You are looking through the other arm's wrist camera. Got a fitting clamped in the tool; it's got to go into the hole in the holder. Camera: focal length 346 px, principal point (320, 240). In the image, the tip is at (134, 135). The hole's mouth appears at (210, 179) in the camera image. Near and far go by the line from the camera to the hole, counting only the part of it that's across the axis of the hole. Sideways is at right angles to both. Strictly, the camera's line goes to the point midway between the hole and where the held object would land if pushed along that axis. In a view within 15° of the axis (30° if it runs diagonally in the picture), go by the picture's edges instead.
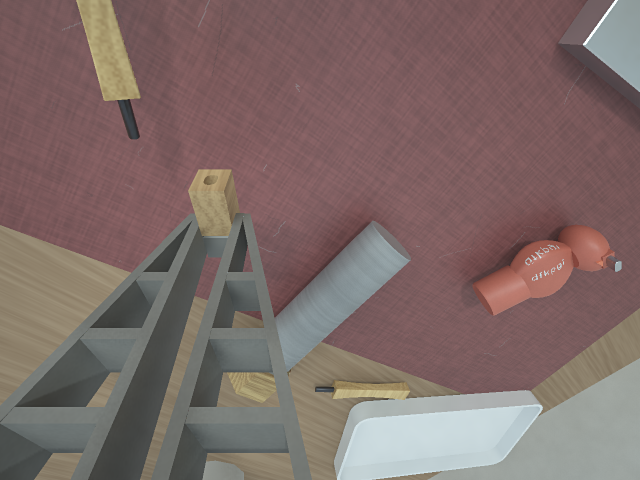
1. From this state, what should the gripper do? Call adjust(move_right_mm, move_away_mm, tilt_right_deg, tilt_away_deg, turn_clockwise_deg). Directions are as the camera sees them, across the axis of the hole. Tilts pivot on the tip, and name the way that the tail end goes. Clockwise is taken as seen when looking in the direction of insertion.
adjust(15.4, -25.6, -5, 11, 26)
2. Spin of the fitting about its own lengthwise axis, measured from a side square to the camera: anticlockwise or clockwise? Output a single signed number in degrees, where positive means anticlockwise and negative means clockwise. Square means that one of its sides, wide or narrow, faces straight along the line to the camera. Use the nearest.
-1
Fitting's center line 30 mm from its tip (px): (99, 17)
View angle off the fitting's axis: 57°
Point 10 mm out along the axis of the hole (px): (201, 144)
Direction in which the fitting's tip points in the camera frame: [-0.15, 0.64, 0.75]
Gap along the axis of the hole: 4.4 mm
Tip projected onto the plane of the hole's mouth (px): (139, 149)
